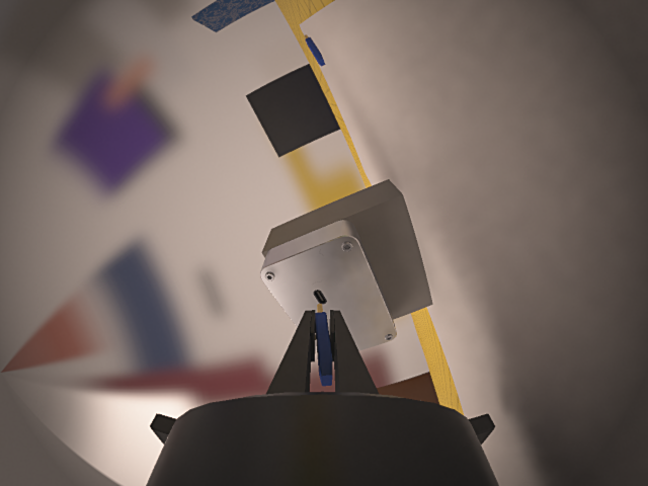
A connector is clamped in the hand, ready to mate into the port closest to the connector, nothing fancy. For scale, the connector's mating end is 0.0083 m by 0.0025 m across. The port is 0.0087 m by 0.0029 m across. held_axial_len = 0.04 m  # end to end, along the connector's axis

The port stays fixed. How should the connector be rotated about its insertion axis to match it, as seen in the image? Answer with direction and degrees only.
counterclockwise 25 degrees
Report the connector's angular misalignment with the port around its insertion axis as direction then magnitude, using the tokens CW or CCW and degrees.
CW 25
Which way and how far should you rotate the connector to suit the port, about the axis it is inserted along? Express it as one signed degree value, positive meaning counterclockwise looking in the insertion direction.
+25°
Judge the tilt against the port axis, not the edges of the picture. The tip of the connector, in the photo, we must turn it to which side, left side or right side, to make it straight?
right
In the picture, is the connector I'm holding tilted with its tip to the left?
Yes
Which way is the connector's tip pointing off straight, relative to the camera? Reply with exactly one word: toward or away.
away
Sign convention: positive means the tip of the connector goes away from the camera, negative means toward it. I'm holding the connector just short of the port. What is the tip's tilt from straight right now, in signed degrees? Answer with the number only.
2
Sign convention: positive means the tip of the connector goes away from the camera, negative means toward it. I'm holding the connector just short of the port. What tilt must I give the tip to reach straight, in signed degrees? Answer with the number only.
-2
